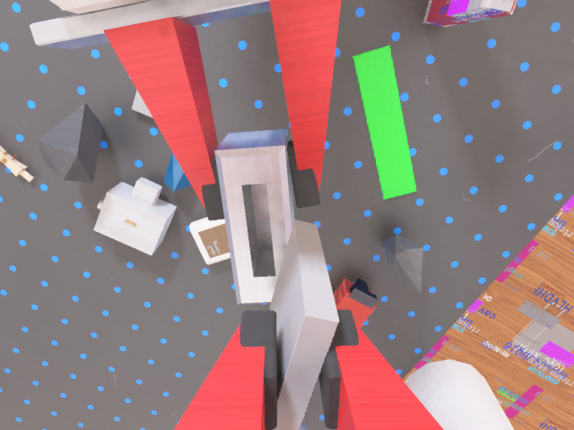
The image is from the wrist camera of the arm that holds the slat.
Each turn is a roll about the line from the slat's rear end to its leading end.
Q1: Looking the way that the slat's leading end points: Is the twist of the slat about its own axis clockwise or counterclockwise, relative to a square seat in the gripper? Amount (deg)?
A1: 14 degrees clockwise

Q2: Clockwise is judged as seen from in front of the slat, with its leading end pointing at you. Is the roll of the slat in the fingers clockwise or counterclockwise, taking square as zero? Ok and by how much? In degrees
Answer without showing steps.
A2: 14 degrees counterclockwise

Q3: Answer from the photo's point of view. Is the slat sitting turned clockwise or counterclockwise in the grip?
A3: Clockwise
